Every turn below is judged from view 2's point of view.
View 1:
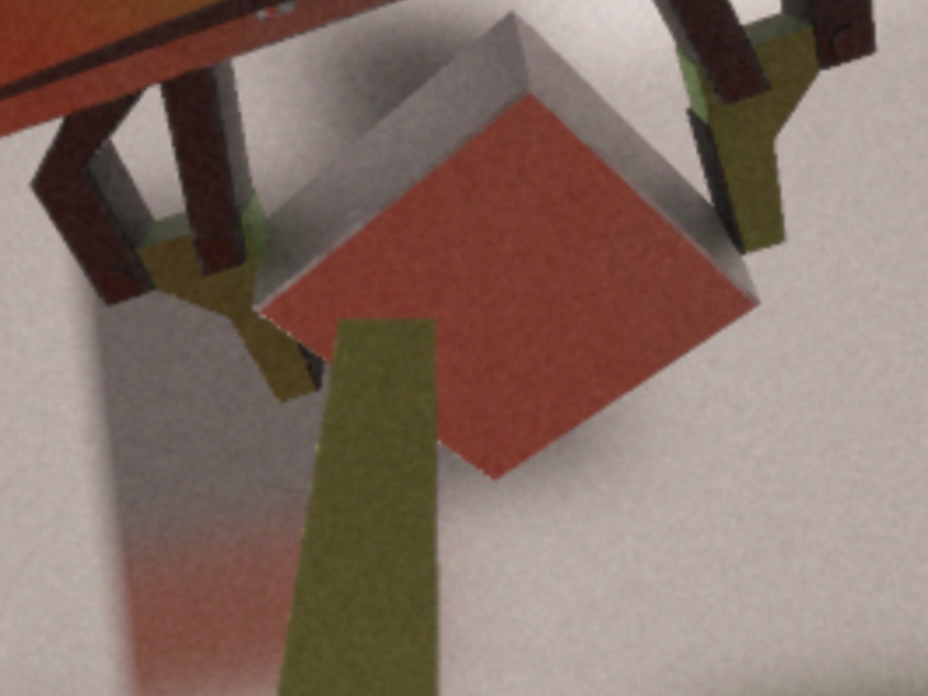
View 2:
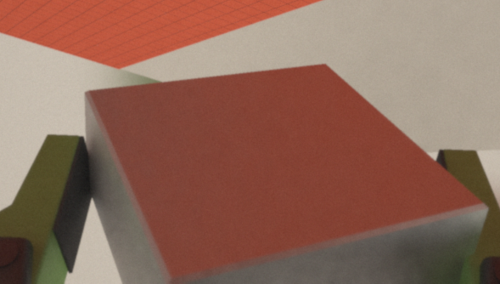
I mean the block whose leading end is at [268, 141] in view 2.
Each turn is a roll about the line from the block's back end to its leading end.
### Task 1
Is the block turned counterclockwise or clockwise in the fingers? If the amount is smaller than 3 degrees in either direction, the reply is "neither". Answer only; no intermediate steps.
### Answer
Counterclockwise
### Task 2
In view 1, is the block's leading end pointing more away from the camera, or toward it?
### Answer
Toward
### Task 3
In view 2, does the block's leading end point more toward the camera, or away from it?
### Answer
Toward
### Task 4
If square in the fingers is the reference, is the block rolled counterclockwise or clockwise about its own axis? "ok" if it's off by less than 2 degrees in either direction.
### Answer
Counterclockwise
